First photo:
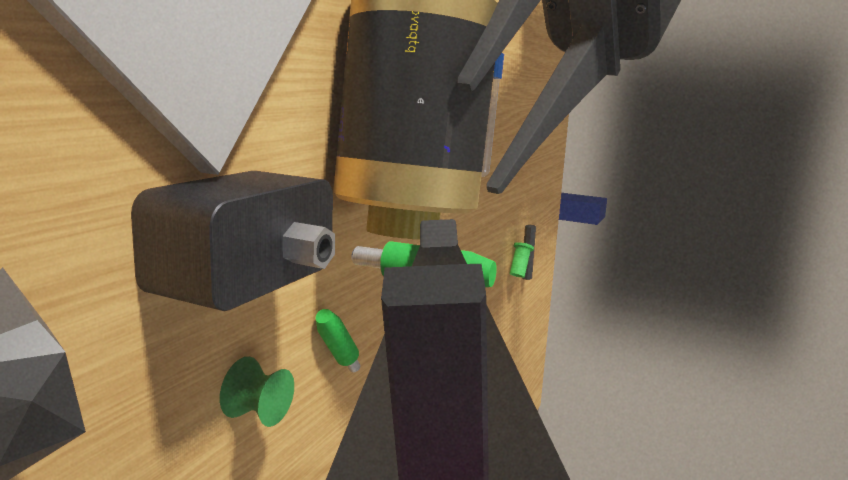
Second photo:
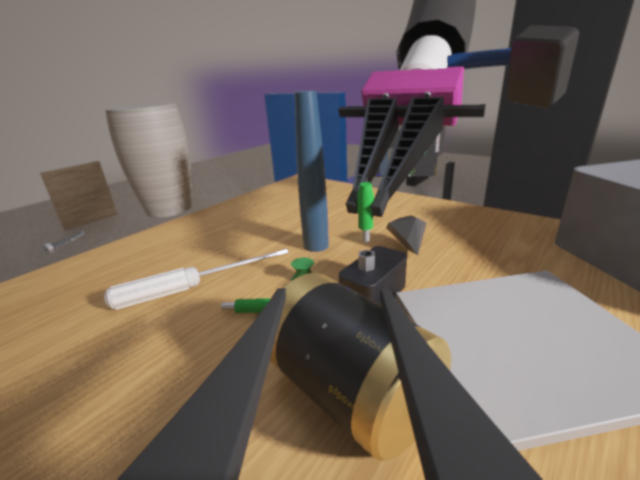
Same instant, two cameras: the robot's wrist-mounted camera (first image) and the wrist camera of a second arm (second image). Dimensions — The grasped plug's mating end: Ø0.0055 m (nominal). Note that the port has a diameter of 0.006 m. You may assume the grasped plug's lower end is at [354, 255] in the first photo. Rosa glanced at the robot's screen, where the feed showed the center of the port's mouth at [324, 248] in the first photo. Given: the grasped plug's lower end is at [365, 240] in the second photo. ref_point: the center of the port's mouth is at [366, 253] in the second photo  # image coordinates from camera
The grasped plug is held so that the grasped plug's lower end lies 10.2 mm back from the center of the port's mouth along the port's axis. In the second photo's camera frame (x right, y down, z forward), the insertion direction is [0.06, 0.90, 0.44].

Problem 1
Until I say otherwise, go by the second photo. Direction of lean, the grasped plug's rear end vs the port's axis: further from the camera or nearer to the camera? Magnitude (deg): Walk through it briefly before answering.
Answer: Tip at [365, 240]
30 mm back along its center line: [365, 201]
If it were straight, that would be at [365, 200]
The difference has a component of 0.8 px nearer to the camera
At about 0.52 px/mm, that's 0.8 / 0.52 = 1.5 mm
Its rear end leans asin(1.5 / 30) = 3° that way, so its tip points further from the camera
Final answer: 3 degrees nearer

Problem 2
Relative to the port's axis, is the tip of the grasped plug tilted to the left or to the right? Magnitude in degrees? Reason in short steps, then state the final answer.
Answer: Tip at [365, 240]
30 mm back along its center line: [365, 201]
If it were straight, that would be at [365, 200]
The difference has a component of 0.0 px to the right
At about 1.52 px/mm, that's 0.0 / 1.52 = 0.0 mm
Its rear end leans asin(0.0 / 30) = 0° that way
Final answer: 0 degrees

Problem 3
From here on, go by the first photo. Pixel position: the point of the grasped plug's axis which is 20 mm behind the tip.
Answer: [417, 263]

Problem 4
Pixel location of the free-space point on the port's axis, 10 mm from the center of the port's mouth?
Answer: [353, 253]

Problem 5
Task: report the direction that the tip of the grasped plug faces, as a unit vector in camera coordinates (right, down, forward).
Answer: [-0.92, -0.11, 0.37]

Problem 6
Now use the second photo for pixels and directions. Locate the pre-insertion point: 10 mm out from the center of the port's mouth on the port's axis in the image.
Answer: [366, 241]

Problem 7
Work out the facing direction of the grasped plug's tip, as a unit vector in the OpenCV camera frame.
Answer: [0.06, 0.87, 0.48]

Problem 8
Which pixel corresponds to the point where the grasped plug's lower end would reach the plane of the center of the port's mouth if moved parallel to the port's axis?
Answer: [365, 253]

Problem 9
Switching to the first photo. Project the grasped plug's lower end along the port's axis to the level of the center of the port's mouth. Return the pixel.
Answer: [325, 249]
